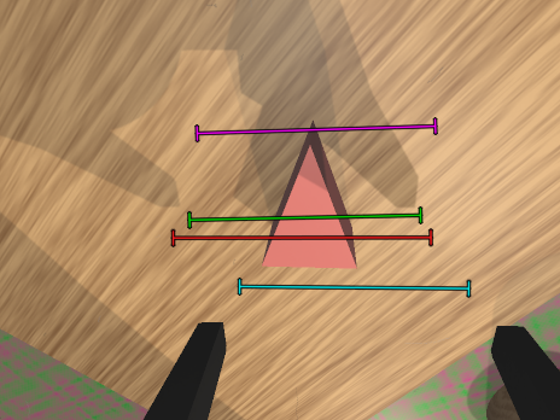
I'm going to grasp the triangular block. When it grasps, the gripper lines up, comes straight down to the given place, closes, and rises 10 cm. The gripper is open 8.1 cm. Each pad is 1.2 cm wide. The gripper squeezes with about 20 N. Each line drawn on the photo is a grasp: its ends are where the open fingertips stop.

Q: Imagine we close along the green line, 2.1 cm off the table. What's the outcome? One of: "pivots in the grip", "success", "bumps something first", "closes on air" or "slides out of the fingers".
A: success
